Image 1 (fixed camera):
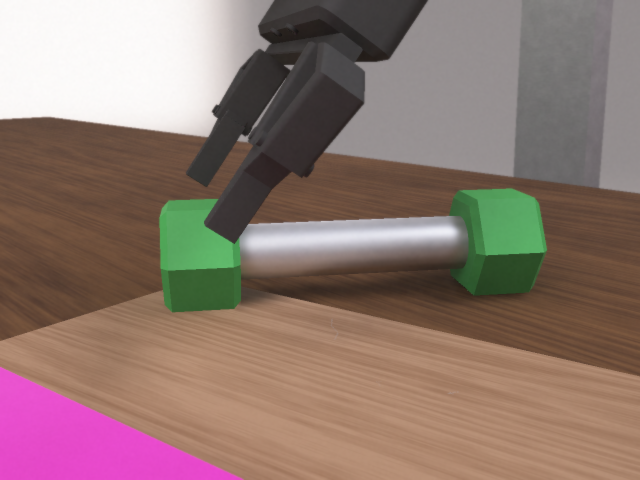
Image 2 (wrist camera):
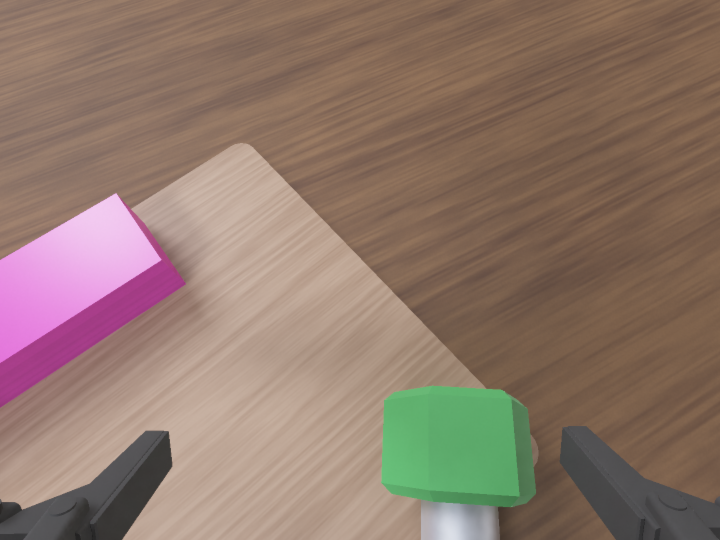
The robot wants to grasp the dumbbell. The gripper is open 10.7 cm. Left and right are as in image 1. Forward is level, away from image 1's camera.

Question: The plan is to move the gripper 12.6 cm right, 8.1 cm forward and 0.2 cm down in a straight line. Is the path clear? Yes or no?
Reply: Yes
